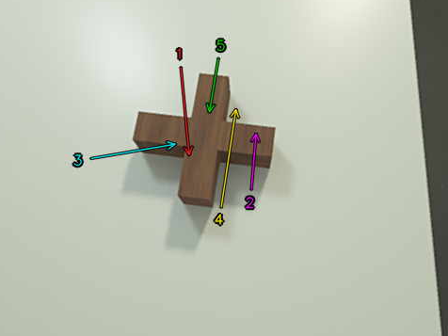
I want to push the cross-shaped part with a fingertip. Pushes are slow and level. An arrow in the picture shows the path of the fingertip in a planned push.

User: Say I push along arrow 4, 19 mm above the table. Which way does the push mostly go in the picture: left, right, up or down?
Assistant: up

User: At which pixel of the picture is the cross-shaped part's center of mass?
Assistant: (206, 140)

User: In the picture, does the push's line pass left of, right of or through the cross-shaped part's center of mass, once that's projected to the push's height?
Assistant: Right of it

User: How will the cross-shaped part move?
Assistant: It slides, and turns counterclockwise by about 40° (seen from above).
